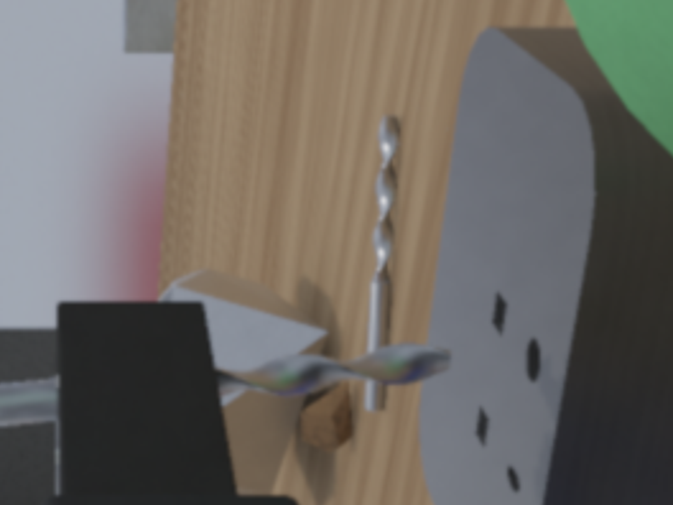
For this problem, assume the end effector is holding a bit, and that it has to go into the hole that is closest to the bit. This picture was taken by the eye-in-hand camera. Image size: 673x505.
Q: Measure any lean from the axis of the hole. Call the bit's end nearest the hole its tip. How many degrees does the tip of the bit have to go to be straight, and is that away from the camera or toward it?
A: 4°, away from the camera
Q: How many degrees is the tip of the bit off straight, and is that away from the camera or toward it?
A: 4°, toward the camera
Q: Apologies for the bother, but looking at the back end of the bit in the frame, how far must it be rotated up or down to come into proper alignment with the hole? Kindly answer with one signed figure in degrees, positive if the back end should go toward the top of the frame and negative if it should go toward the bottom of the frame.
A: +6°
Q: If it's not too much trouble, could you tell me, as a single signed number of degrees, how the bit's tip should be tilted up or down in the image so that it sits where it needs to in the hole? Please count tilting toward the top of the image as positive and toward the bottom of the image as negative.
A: -6°
